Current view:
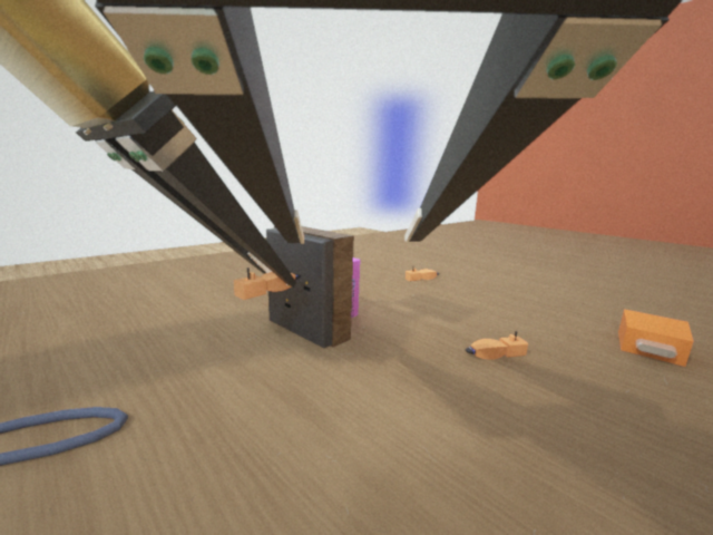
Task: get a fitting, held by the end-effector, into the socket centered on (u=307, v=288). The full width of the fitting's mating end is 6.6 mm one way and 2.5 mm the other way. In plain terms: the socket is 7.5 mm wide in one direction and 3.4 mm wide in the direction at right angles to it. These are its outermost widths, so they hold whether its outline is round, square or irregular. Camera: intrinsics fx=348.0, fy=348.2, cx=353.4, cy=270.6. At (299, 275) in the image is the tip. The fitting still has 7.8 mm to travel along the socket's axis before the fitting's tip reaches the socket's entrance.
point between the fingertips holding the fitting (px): (283, 281)
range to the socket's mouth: 25.7 cm
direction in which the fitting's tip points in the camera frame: [0.68, -0.17, 0.71]
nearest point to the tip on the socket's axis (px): (298, 291)
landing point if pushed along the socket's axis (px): (307, 273)

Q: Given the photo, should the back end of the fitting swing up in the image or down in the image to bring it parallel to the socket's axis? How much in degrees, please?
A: 0°

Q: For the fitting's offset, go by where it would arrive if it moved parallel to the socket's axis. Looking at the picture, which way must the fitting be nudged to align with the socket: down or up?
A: Down

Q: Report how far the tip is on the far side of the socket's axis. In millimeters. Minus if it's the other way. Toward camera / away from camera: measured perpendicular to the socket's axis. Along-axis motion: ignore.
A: -5

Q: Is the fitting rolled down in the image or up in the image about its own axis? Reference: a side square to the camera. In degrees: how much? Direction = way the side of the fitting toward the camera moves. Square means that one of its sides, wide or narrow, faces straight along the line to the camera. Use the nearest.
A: Can't tell exactly from this view: probably between 12° up and 35° down. A closer look or another angle would help.

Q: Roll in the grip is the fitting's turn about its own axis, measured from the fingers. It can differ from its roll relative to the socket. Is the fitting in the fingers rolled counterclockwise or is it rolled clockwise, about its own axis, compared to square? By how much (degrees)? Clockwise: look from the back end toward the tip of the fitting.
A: Hard to tell from this view: probably between 31° clockwise and 16° counterclockwise. I'd look again from closer, or from another side.

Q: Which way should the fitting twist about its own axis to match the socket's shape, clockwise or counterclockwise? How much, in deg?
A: Can't tell exactly from this view: probably between 24° clockwise and 23° counterclockwise. A closer look or another angle would help.

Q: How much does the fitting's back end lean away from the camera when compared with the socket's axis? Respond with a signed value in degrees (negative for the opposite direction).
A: 0

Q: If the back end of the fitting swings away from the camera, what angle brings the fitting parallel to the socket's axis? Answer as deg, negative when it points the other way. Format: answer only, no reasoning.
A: 0
